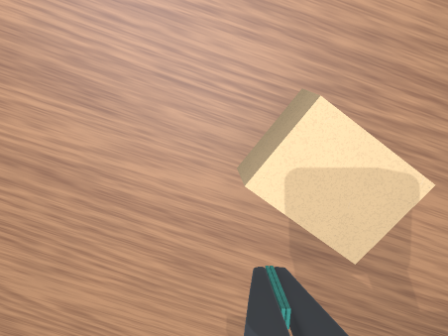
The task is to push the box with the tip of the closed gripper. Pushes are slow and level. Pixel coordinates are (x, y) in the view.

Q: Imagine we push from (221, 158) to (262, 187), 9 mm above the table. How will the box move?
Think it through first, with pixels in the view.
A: In the view, it goes mostly right.
The center of mass is at (328, 175). Projected to the push's height, it's at (323, 171).
The push's line passes below the center of mass.
Pushing right, below the center of mass, turns it counterclockwise.
Answer: It slides, and turns counterclockwise by about 20° (seen from above).
